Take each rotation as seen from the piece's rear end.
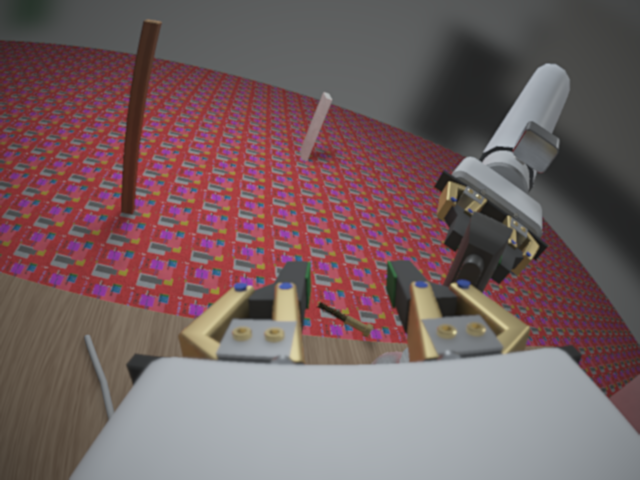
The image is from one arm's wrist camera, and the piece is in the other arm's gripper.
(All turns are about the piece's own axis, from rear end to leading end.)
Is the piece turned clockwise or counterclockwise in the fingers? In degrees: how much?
13 degrees clockwise
